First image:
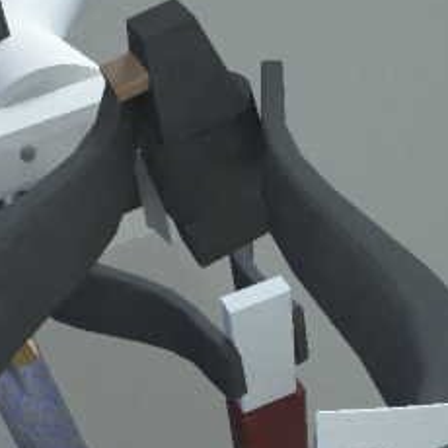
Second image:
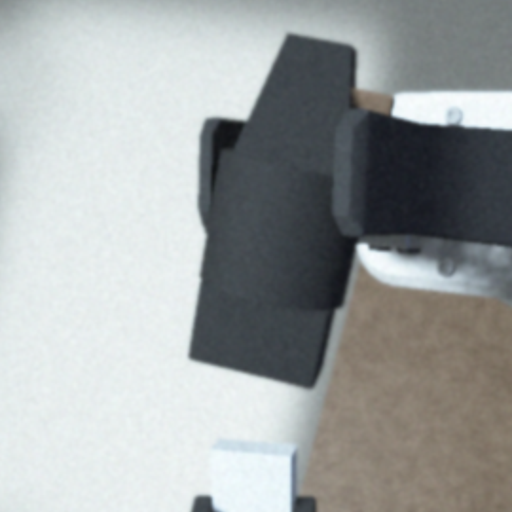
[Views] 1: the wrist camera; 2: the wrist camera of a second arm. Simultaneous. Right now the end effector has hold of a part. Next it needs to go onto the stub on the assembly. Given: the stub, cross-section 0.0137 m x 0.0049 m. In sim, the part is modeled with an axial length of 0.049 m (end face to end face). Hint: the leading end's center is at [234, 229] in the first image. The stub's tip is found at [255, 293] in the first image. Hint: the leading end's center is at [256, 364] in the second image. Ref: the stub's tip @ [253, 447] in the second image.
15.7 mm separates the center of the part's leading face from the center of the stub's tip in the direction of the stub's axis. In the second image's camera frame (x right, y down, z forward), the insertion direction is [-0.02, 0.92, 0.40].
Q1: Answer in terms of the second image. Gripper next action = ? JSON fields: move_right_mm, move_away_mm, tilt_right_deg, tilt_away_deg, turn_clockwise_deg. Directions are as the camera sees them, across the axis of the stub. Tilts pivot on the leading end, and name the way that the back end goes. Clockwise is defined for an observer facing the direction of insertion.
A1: {"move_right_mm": -0.6, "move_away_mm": 3.9, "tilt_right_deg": -11, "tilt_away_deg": 2, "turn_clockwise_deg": 2}
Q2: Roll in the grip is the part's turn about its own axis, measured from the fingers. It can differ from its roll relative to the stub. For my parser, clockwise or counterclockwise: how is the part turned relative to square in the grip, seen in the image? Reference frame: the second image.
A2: counterclockwise
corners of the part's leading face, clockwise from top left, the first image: [179, 236], [265, 190], [291, 221], [202, 270]
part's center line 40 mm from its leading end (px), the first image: [176, 65]
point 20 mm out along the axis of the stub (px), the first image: [248, 220]
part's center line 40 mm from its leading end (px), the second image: [309, 104]
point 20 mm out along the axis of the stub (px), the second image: [252, 330]
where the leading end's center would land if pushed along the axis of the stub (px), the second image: [257, 457]
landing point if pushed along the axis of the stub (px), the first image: [241, 285]
